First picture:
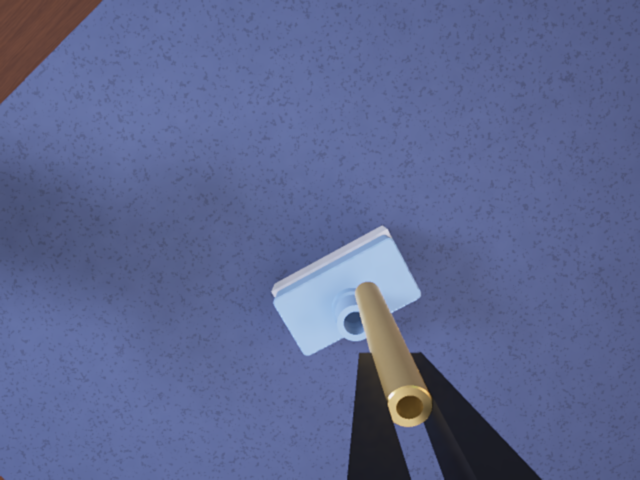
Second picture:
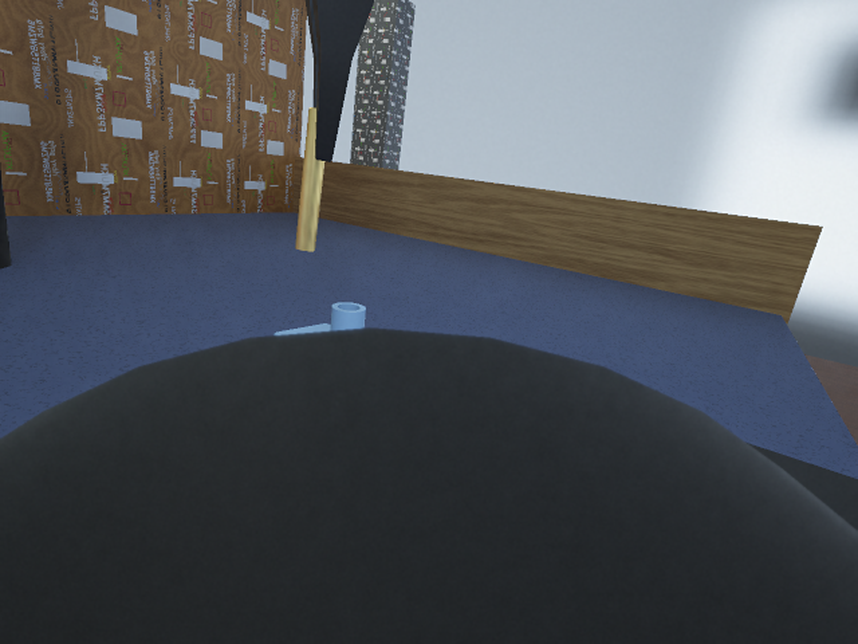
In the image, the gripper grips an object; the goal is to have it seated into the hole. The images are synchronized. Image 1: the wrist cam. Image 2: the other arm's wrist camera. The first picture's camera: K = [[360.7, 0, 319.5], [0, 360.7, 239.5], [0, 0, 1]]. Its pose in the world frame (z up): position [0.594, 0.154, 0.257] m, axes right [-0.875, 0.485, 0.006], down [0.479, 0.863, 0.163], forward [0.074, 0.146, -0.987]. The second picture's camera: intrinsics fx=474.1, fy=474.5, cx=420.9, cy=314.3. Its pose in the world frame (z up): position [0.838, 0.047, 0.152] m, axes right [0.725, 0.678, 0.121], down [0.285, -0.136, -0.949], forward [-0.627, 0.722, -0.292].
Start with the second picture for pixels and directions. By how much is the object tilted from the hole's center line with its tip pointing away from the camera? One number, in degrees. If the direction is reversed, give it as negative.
-0.3
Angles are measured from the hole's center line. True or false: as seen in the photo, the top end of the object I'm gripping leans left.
False
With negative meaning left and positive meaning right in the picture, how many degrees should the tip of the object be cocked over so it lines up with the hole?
2.9°
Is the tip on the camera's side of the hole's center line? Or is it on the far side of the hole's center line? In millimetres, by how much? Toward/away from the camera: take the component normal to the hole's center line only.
3 mm to the camera's side
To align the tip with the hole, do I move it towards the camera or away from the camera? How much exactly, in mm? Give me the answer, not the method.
3 mm away
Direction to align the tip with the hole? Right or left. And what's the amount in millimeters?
29 mm right
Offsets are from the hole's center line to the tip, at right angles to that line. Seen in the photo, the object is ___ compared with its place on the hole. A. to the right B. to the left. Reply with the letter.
B
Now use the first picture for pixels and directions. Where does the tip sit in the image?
[367, 293]
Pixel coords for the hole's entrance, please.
[355, 323]
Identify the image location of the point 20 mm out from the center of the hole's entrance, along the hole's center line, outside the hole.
[359, 338]
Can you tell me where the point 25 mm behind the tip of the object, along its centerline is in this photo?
[376, 316]
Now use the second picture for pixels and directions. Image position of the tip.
[305, 249]
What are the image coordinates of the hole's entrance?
[349, 307]
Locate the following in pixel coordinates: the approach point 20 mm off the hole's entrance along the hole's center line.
[351, 276]
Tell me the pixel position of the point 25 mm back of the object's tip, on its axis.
[309, 206]
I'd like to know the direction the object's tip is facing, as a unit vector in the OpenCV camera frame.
[-0.17, 0.95, 0.28]
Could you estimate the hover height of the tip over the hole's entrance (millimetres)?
35
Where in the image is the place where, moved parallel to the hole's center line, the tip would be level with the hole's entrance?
[302, 305]
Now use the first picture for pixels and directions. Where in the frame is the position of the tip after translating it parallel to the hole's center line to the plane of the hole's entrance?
[359, 273]
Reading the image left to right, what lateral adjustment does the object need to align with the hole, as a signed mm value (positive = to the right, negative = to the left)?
-10 mm
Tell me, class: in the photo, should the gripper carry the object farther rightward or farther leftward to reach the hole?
It should carry it farther leftward.
